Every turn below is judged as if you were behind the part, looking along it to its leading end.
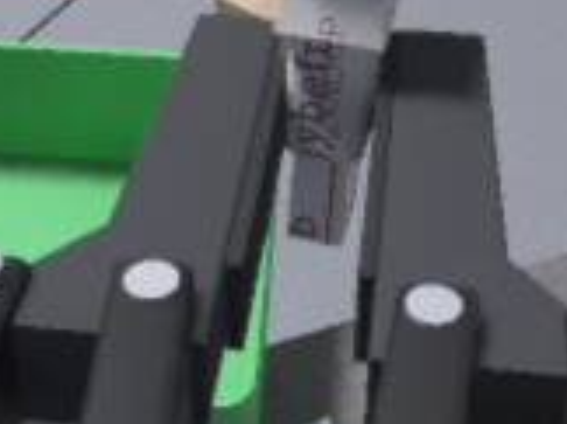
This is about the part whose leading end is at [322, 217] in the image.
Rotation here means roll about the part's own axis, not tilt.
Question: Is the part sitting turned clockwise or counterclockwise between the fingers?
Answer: Clockwise
